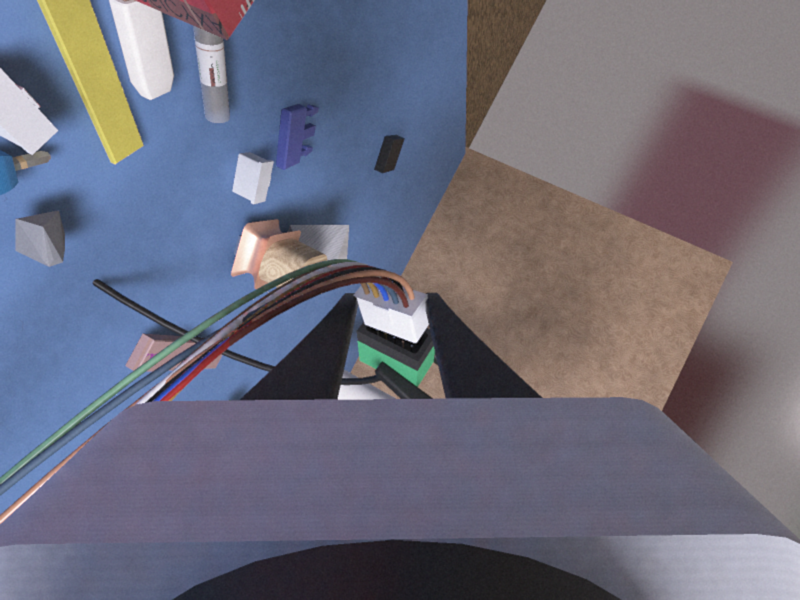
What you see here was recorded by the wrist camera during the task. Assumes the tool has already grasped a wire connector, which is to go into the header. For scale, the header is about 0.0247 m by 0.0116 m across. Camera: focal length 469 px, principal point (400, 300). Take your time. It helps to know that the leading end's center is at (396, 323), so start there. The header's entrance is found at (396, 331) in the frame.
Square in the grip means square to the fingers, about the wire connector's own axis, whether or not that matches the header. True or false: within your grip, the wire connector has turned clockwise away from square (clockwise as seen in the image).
True

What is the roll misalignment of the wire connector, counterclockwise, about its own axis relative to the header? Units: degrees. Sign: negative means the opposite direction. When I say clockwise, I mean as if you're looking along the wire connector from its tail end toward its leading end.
0

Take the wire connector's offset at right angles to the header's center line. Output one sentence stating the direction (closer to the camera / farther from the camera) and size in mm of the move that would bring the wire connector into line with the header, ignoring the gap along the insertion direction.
Move it 5 mm farther from the camera.

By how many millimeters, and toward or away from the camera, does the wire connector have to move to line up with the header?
5 mm away from the camera.

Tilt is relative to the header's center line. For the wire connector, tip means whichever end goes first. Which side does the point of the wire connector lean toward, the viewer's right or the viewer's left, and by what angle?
The viewer's right, 10°

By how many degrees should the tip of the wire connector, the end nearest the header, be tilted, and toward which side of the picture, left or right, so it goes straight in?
10° to the left

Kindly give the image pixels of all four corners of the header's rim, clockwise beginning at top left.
(379, 310), (429, 334), (415, 354), (364, 329)

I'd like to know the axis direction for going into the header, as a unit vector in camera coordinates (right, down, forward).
[-0.01, 0.62, 0.78]

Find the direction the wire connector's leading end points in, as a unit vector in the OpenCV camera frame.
[0.15, 0.68, 0.72]

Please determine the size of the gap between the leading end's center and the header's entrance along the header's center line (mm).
13 mm

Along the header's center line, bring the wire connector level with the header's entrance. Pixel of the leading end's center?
(396, 342)

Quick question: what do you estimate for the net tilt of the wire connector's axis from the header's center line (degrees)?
11°
